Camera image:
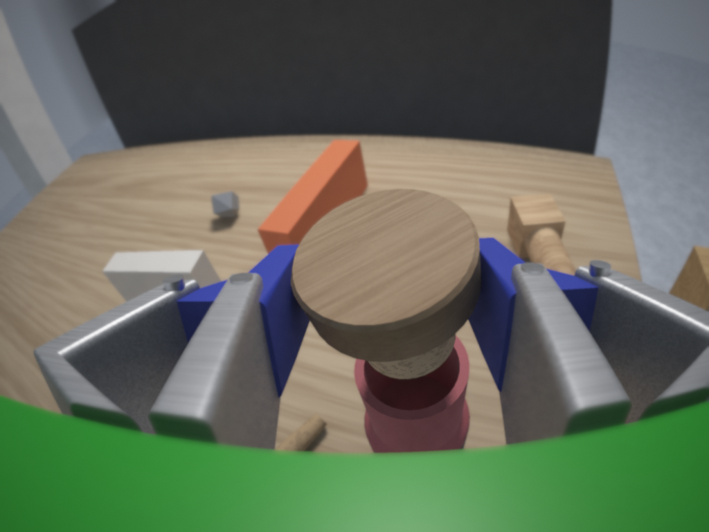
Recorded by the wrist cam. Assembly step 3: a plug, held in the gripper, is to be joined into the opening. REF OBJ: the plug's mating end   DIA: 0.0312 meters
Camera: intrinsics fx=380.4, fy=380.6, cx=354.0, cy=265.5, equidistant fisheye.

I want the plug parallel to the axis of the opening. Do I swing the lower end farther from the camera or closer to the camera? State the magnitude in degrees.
closer, 1.0°
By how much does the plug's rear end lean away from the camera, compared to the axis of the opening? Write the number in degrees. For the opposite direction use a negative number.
-1.0
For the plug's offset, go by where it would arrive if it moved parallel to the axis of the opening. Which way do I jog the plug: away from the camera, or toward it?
toward
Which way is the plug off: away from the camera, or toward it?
away
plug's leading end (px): x=408, y=336
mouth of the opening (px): x=411, y=365
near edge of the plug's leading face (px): x=413, y=378
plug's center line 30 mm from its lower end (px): x=387, y=269
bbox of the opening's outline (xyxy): [363, 326, 459, 409]
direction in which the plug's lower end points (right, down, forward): [0.27, 0.66, 0.70]
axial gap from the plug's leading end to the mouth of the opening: 14.8 mm
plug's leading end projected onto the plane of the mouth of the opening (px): x=411, y=360
